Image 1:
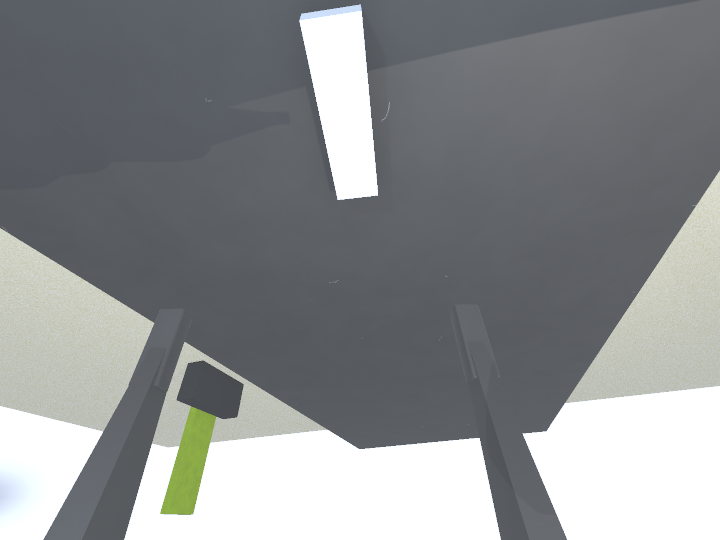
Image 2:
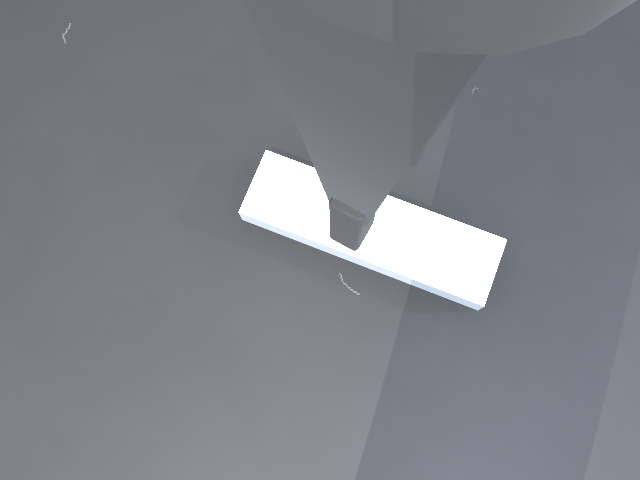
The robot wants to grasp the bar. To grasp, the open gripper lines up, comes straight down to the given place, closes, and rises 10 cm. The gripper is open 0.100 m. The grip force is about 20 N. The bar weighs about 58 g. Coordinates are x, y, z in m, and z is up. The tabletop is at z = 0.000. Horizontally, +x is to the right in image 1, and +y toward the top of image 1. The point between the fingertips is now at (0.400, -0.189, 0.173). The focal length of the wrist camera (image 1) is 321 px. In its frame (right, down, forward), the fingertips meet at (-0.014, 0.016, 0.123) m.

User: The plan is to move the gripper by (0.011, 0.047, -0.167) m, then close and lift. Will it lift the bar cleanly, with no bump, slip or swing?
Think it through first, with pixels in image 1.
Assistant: Open fingertips: (259, 27) and (427, 30)
Their height above the table: 0.007 m
Way in: clear.
The fingers overlap it by 0.007 m from their tips.
Width at the pads: 0.035 m
Once gripped, the pads press on it about 5° from head-on.
Weight: about 58 g
Center of mass: (347, 121), 0.056 m horizontally from the middle of where it's gripped
The pads can hold that.
Answer: Yes.

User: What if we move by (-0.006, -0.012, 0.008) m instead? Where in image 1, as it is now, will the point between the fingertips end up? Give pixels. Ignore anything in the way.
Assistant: (308, 346)

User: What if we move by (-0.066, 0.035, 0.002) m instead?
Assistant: (83, 260)

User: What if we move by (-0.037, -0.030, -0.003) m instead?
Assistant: (247, 342)

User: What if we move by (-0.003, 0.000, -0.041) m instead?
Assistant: (320, 235)

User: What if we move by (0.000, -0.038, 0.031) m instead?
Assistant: (327, 424)

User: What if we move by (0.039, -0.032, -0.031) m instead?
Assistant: (405, 290)

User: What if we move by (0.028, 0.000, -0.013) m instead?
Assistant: (391, 281)

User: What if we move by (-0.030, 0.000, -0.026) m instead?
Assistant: (256, 262)
